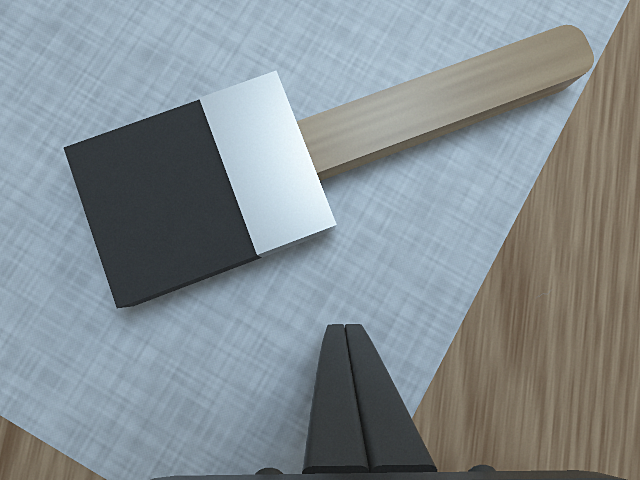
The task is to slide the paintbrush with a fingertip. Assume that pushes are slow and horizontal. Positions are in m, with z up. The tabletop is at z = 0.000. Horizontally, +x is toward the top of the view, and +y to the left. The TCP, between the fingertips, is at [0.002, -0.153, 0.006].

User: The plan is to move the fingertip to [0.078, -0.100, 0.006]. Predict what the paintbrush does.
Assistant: It slides, and turns clockwise by about 35° (seen from above).

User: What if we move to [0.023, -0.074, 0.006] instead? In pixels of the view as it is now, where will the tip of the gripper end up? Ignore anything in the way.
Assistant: [94, 264]

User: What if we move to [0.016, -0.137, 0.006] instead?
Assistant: [291, 284]

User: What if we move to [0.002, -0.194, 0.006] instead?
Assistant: [472, 328]
